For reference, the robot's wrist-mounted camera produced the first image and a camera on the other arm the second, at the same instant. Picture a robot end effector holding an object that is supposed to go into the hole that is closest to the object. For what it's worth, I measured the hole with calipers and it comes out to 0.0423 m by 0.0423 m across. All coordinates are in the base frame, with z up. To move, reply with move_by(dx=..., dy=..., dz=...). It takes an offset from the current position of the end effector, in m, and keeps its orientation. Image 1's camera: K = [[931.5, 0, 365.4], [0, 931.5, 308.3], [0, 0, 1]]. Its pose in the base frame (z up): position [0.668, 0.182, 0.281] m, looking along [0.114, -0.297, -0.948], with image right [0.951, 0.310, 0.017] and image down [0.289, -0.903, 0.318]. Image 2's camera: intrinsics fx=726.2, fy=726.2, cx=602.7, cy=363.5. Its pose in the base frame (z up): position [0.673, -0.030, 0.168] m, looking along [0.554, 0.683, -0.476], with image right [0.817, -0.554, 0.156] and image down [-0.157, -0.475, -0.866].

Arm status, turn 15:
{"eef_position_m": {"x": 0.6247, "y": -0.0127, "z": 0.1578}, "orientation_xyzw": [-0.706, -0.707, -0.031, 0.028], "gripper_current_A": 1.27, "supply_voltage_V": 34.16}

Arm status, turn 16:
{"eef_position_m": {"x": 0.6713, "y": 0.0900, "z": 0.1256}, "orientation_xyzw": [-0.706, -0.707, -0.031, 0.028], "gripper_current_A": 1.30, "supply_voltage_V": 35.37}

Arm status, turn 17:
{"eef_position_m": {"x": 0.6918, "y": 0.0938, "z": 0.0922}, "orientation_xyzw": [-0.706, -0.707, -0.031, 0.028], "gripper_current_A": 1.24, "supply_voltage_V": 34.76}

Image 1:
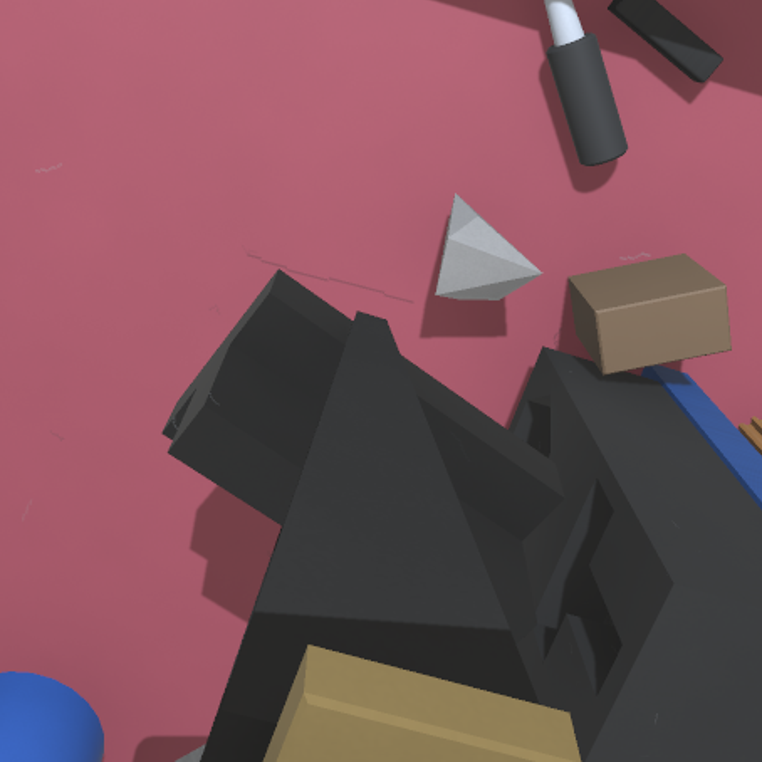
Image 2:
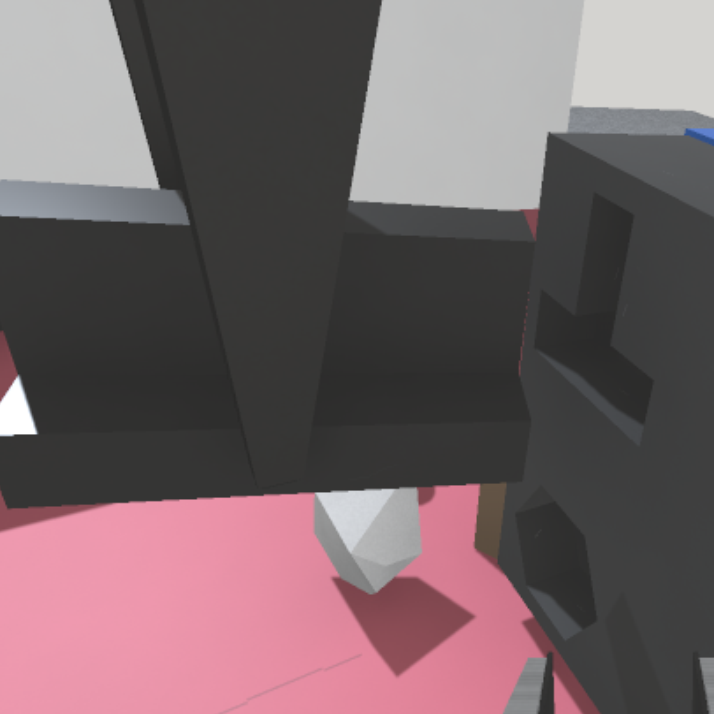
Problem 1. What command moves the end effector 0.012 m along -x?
move_by(dx=-0.0120, dy=0.0000, dz=0.0000)
